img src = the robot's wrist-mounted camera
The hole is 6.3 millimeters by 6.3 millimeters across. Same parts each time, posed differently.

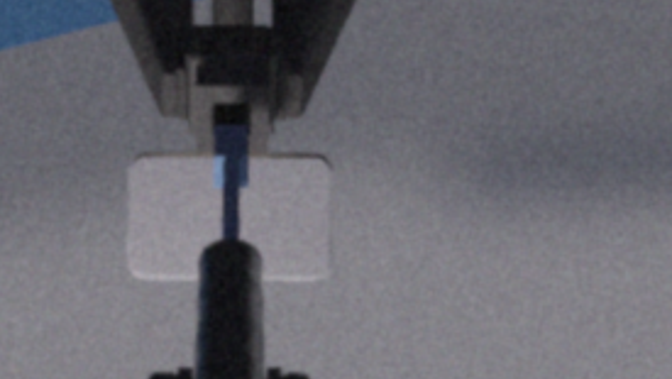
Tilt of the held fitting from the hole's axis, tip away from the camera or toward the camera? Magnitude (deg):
0.0 degrees
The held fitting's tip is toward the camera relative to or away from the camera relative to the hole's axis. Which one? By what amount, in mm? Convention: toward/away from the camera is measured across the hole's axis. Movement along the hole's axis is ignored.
0 mm
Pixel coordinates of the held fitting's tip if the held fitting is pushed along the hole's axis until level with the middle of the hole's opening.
[231, 120]

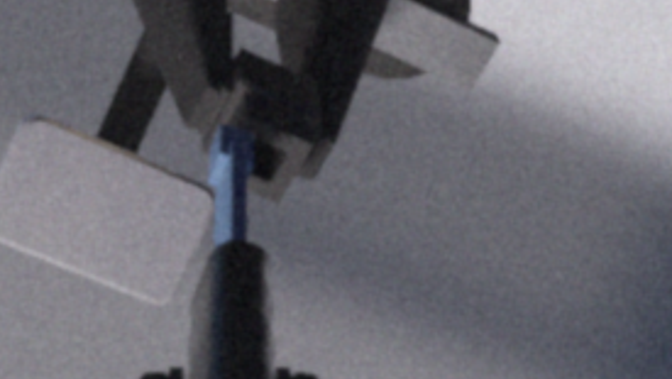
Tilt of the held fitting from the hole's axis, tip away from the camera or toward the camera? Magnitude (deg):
0.0 degrees
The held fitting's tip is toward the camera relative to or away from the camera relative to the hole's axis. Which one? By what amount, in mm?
4 mm toward
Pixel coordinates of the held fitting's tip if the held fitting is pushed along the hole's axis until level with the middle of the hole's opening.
[231, 140]

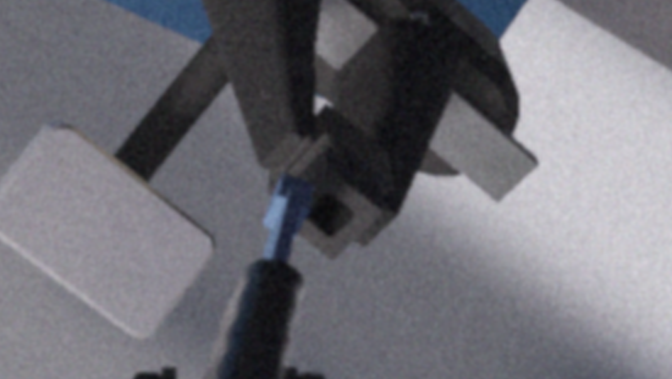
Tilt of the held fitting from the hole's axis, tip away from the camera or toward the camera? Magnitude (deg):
4.2 degrees away
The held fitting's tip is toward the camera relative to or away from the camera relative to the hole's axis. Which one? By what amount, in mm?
4 mm toward
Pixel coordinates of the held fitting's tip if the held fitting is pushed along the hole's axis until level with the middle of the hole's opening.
[292, 190]

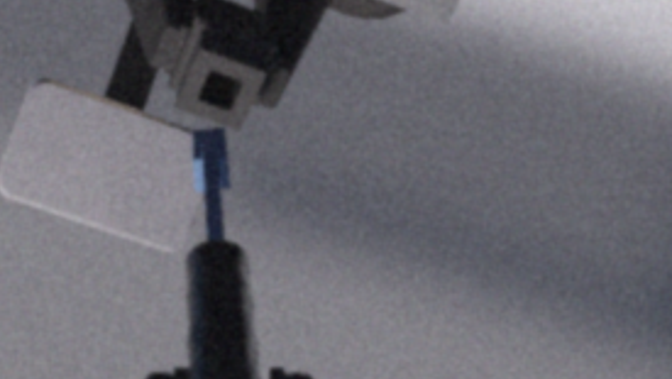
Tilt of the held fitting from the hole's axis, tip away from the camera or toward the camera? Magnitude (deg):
1.6 degrees away
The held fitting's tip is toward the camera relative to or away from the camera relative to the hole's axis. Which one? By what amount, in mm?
0 mm
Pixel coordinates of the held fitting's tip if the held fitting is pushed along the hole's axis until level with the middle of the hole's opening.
[212, 90]

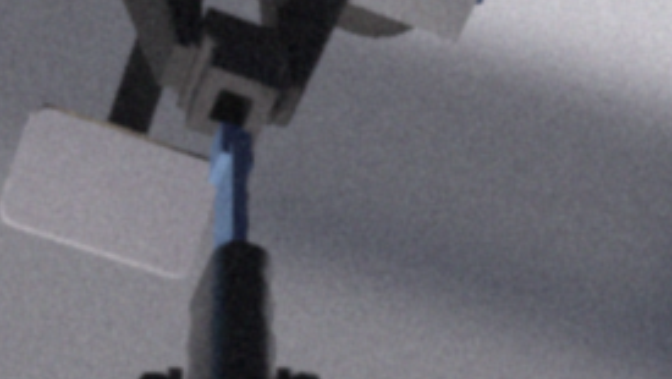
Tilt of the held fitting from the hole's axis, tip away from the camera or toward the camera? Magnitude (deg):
0.2 degrees toward
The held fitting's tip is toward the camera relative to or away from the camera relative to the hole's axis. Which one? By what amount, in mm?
0 mm
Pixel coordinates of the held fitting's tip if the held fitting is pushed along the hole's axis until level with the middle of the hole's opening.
[231, 108]

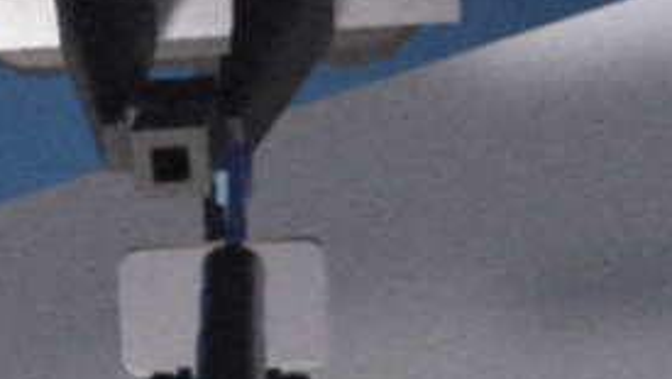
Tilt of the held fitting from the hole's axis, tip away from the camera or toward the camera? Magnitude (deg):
3.7 degrees toward
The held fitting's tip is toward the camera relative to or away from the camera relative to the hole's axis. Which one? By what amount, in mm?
3 mm toward
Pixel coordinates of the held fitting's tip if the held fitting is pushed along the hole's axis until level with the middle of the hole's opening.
[235, 152]

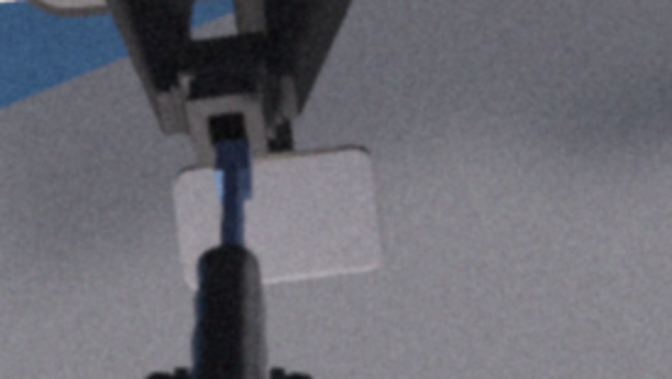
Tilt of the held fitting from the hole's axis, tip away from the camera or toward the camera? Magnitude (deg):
2.4 degrees away
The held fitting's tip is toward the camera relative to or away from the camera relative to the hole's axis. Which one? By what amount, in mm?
0 mm
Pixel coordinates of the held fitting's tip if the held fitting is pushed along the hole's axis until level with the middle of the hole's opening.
[234, 127]
